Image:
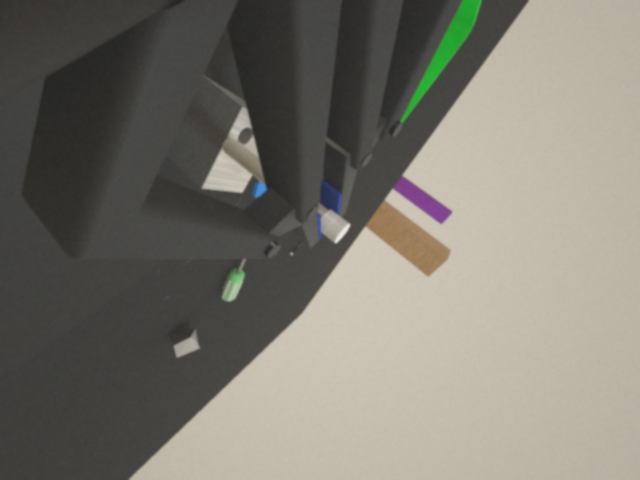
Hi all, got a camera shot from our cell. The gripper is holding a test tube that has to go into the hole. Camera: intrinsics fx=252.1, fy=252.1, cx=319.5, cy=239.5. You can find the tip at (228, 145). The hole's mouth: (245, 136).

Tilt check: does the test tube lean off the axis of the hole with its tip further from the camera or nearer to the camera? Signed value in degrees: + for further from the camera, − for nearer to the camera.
0

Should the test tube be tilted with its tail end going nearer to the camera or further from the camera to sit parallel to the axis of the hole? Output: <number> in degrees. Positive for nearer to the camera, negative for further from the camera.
0

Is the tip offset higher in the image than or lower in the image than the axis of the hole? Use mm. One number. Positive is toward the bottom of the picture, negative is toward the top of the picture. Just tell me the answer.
+8

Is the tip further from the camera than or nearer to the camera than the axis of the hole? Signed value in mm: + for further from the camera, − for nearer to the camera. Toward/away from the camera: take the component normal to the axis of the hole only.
-7

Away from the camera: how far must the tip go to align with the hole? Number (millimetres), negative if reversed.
+7

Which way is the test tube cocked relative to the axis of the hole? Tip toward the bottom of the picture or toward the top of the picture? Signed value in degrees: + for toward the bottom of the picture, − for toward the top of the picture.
+2

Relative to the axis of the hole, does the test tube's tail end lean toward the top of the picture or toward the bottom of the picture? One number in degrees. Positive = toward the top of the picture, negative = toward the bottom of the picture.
+2

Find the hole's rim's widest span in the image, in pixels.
18 px

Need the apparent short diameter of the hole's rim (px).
12 px

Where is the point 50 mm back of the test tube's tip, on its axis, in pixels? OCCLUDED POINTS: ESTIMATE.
(309, 208)

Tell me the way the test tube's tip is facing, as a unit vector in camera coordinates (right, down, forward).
[-0.76, -0.61, 0.22]

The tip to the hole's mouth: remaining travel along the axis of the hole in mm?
1 mm

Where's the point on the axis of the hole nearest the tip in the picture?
(247, 137)

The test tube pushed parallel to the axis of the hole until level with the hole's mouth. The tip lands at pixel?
(227, 143)
